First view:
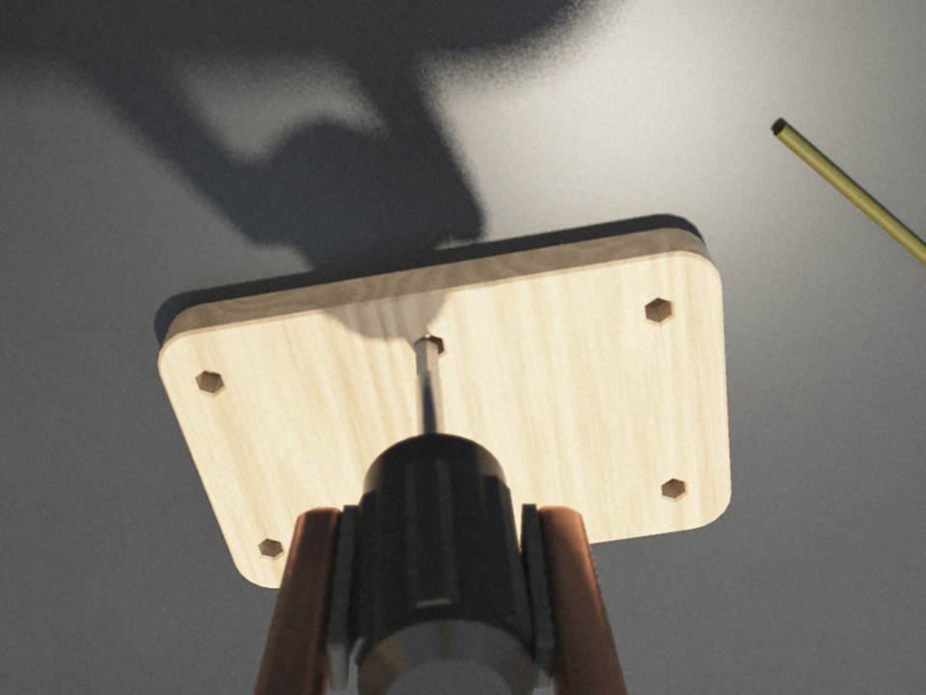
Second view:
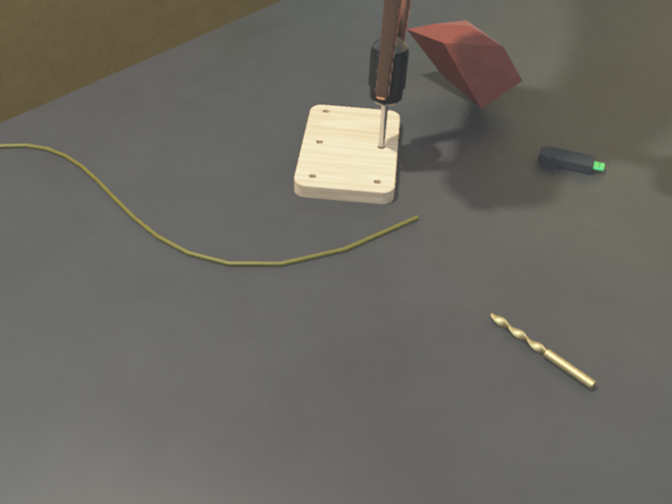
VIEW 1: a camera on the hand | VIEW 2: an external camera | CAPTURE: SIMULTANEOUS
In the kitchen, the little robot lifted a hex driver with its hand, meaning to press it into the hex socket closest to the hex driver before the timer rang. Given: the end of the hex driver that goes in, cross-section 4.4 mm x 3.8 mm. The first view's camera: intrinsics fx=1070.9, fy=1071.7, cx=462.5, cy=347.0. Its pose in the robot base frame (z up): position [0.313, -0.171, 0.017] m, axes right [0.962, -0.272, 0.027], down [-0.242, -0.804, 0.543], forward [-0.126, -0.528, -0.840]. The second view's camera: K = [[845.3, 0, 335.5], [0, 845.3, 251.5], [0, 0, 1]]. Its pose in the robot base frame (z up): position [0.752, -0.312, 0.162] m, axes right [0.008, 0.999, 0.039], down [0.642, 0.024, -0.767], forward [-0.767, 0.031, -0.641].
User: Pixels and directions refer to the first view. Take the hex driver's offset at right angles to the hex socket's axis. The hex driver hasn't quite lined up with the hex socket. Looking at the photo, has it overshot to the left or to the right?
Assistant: It has overshot to the left.
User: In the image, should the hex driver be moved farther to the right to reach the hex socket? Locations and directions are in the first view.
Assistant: Yes
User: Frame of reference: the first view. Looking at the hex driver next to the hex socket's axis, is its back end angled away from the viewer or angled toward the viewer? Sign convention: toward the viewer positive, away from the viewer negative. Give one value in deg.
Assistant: 1
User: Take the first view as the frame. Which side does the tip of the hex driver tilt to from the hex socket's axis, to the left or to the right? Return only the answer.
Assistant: Left
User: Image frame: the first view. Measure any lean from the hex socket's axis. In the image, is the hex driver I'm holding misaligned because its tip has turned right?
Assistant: No
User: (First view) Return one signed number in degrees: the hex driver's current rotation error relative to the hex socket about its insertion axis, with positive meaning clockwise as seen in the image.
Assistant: 10
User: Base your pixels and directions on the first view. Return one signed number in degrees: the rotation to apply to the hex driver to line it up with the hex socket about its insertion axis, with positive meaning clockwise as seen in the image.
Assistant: -10
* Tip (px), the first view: (426, 349)
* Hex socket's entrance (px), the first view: (430, 348)
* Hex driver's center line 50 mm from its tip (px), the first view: (438, 549)
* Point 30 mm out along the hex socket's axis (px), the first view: (430, 457)
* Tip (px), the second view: (381, 145)
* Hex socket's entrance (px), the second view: (381, 146)
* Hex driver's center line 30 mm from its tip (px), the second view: (384, 106)
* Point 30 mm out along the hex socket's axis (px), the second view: (384, 106)
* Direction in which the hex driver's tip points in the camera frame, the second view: [-0.04, 0.74, 0.67]
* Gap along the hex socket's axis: 0.2 mm
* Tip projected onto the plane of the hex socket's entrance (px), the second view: (381, 146)
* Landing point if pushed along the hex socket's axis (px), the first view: (426, 348)
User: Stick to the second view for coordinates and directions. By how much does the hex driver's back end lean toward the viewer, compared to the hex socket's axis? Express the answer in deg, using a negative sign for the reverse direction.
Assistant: 2
